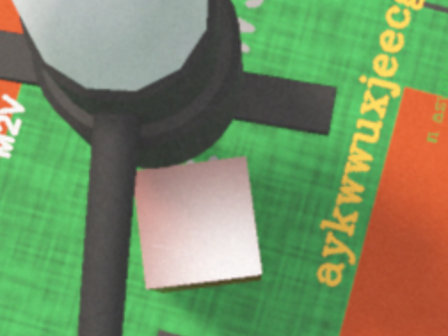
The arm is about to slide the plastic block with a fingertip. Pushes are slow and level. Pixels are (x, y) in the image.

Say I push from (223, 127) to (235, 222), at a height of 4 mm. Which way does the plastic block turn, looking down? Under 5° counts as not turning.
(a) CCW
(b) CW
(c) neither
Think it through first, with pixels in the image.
In the image, it goes mostly down.
The center of mass is at (201, 229). Projected to the push's height, it's at (205, 235).
The push's line passes right of the center of mass.
Pushing down, right of the center of mass, turns it clockwise.
Answer: b
